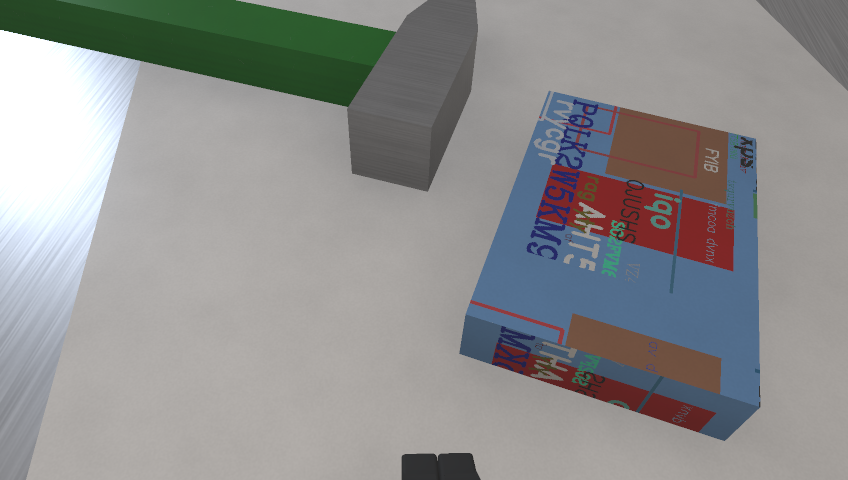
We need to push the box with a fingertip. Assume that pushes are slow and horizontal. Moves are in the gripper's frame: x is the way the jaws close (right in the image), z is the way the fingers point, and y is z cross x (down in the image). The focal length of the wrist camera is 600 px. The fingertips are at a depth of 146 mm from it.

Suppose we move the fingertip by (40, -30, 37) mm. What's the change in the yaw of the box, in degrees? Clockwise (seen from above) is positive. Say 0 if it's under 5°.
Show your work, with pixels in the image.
The push goes from (437, 465) to (562, 303).
In the image, it goes mostly up.
The center of mass is at (621, 236). Projected to the push's height, it's at (625, 227).
The push's line passes through the center of mass.
Pushing up, through the center of mass, slides it with almost no turn.
Answer: 0

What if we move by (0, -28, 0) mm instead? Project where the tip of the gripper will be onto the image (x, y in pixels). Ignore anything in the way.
(438, 356)

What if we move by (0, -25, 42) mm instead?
(429, 314)
